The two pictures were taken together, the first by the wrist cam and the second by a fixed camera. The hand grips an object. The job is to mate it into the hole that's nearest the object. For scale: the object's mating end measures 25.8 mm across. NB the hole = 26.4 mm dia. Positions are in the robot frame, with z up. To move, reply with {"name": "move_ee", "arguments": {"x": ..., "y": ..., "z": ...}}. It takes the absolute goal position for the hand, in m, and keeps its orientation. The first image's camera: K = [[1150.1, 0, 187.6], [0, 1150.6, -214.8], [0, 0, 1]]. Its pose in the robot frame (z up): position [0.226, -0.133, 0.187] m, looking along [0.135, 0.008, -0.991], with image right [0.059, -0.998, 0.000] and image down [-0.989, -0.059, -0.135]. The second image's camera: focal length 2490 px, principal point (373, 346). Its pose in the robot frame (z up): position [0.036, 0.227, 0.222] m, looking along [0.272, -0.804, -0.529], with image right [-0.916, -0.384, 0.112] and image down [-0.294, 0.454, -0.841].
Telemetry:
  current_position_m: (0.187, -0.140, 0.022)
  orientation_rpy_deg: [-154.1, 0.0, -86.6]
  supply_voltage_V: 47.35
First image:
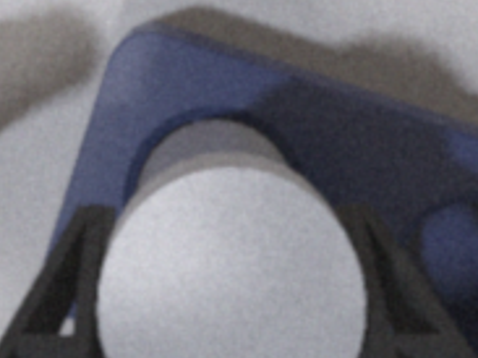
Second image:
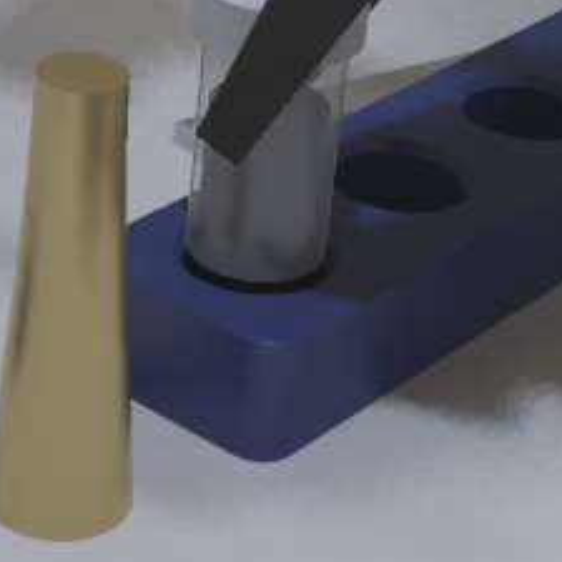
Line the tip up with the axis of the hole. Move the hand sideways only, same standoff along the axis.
{"name": "move_ee", "arguments": {"x": 0.187, "y": -0.140, "z": 0.022}}
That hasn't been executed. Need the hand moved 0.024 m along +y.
{"name": "move_ee", "arguments": {"x": 0.187, "y": -0.116, "z": 0.022}}
